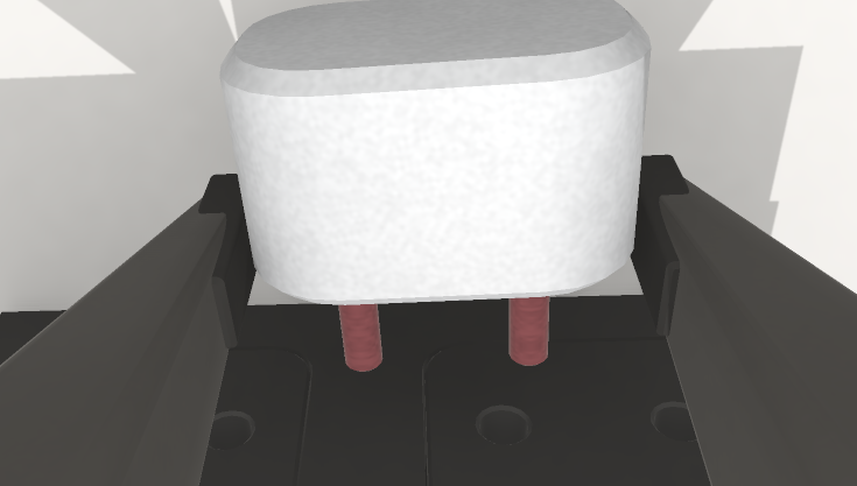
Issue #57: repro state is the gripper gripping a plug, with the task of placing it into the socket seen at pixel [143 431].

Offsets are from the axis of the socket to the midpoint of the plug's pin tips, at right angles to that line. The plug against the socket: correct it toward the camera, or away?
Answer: toward the camera
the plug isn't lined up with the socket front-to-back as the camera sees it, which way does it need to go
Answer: forward, toward the camera
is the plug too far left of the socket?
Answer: no
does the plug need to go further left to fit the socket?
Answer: yes
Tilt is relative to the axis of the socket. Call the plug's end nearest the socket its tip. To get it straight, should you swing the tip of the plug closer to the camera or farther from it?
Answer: farther
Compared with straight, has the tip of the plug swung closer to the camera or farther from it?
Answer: closer
